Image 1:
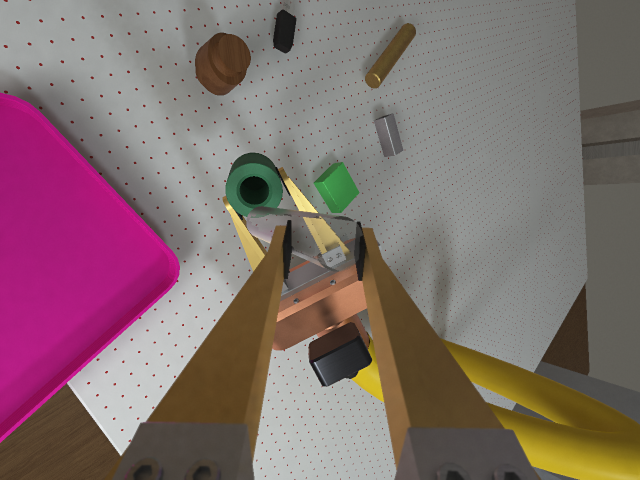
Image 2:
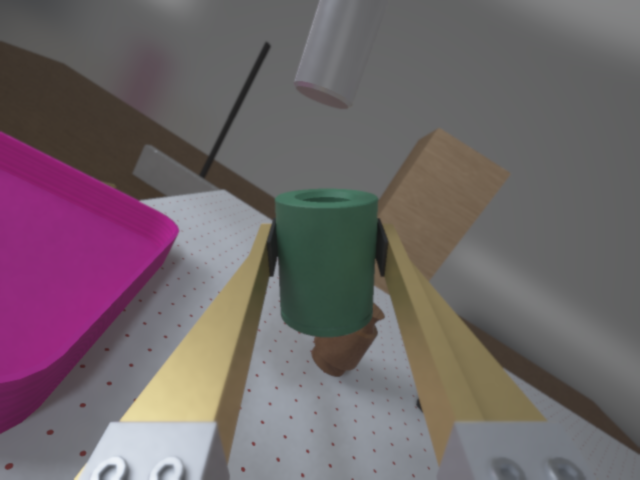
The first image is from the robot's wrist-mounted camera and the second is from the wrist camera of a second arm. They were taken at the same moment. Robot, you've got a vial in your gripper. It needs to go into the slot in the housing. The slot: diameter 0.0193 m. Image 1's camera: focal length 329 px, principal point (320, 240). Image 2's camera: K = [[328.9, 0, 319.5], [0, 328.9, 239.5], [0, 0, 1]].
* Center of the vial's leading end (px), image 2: (322, 98)

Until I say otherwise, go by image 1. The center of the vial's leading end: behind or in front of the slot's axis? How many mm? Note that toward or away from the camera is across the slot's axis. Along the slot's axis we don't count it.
Behind, 10.3 mm

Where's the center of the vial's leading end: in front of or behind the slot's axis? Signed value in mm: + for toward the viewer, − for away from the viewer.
-10.3
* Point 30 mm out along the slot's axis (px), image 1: (254, 204)
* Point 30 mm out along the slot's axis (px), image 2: (326, 107)
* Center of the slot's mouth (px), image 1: (254, 191)
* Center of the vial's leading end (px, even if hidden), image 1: (261, 222)

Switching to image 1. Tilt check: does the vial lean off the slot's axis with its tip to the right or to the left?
Left

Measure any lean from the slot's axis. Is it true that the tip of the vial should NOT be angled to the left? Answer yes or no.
yes
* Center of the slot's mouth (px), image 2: (326, 196)
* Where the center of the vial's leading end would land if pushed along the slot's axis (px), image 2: (322, 201)
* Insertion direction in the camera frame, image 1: [-0.19, -0.38, 0.91]
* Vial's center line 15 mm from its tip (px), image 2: (339, 46)
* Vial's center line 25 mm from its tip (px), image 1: (275, 226)
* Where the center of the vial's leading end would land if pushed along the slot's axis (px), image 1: (260, 206)

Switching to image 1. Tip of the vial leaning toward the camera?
No

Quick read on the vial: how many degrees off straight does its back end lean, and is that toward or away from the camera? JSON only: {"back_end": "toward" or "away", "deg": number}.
{"back_end": "toward", "deg": 14.1}
